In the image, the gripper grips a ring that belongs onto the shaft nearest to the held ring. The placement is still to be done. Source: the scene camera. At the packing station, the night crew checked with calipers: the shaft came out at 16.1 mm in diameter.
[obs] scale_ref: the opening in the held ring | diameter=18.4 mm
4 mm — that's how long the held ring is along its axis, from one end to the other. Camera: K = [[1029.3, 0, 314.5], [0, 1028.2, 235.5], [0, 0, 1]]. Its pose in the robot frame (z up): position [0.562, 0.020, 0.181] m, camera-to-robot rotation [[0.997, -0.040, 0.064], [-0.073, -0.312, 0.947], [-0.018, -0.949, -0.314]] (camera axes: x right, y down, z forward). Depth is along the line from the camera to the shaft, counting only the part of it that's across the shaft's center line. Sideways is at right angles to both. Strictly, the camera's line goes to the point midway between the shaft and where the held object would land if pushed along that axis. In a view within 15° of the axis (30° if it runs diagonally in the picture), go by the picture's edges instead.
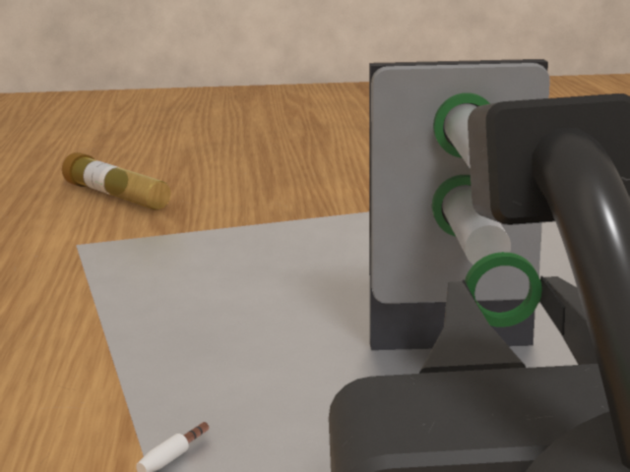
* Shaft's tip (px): [488, 247]
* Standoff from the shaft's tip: 23.7 mm

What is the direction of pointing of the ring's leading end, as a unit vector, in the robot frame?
[0.07, 1.00, 0.03]
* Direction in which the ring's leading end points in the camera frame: [-0.01, -0.34, 0.94]
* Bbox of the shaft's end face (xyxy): [465, 225, 510, 268]

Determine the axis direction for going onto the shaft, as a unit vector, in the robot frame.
[0.04, 1.00, 0.00]
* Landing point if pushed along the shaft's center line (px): [487, 262]

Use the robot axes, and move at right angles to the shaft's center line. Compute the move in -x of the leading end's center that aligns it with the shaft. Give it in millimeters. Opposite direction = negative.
0.0
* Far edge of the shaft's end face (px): [498, 265]

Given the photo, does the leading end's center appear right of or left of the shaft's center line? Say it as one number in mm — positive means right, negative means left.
-2.8
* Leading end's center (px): [501, 286]

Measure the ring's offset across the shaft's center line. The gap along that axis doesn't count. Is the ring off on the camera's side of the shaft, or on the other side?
the other side
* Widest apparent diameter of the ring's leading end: 76 px
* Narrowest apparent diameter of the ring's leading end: 68 px
